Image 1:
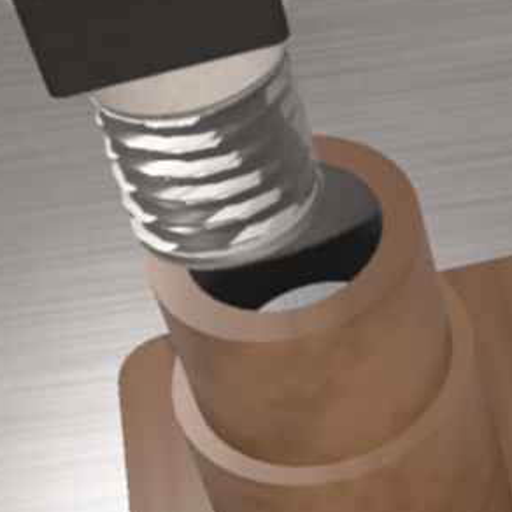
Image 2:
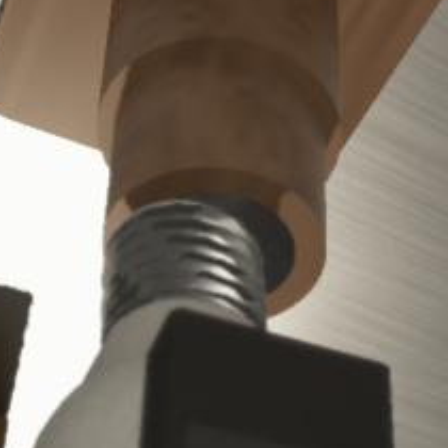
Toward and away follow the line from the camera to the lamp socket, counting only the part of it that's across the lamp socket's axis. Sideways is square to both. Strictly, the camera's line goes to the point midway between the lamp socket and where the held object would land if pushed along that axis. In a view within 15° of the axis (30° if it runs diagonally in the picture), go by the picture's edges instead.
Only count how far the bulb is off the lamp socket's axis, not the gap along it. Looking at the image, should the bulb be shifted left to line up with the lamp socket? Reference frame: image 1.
No

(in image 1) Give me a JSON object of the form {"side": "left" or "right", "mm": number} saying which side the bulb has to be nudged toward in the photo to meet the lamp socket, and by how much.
{"side": "right", "mm": 3.6}

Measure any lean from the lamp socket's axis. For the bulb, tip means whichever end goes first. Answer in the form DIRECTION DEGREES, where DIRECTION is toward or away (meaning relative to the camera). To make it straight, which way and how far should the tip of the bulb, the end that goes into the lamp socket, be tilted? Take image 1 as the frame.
away 10

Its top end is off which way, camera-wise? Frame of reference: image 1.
Away from the camera.
